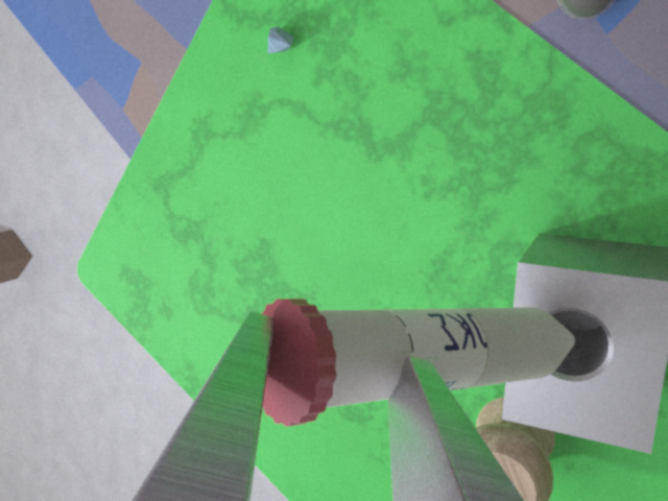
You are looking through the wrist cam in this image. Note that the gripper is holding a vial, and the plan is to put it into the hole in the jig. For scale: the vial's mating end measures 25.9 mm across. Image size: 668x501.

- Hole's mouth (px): (570, 345)
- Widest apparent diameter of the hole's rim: 75 px
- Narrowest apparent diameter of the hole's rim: 64 px
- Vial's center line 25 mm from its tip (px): (529, 342)
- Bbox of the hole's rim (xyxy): [535, 312, 608, 377]
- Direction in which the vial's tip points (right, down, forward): [0.79, 0.05, 0.62]
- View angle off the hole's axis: 20 degrees
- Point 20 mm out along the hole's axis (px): (566, 363)
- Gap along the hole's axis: 4.5 mm
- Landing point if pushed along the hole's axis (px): (568, 336)
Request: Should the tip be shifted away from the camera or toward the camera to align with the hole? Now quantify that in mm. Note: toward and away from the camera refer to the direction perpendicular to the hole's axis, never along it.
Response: Away, 3.3 mm
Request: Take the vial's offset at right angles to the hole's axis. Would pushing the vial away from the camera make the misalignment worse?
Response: No
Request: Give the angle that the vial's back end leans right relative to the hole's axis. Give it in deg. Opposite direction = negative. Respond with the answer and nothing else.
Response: -29
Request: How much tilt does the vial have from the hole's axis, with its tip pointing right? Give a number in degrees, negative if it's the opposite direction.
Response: 29
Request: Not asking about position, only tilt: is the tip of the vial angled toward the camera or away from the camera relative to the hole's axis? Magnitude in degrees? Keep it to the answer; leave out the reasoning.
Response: Away, 8 degrees
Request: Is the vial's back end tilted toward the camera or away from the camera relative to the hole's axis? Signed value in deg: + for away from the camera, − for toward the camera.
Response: -8
